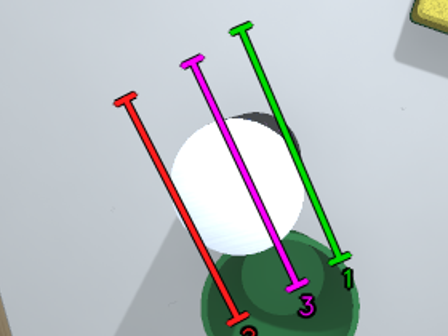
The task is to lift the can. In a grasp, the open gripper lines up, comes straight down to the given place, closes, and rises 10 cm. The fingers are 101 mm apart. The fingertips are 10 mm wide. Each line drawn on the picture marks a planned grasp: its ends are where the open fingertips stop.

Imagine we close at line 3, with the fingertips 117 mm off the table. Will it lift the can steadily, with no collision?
Yes
